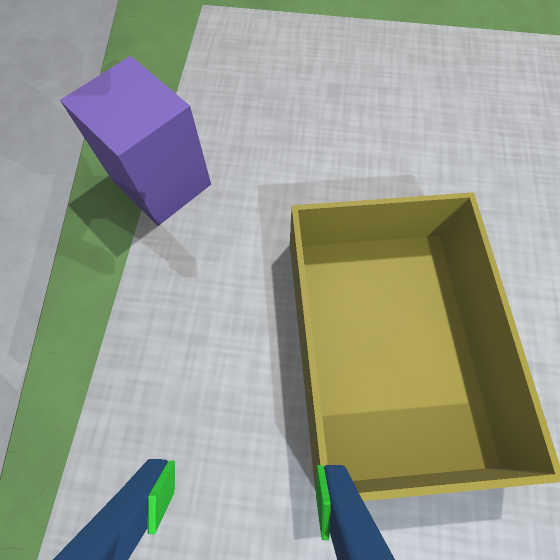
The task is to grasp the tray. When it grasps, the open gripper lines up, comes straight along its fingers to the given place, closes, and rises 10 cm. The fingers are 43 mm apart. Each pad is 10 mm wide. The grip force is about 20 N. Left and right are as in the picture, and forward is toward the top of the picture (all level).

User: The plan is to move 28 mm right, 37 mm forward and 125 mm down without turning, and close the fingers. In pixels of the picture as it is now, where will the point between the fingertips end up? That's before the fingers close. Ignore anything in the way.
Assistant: [307, 394]

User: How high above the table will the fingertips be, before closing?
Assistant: 37 mm

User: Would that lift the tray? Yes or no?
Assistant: Yes
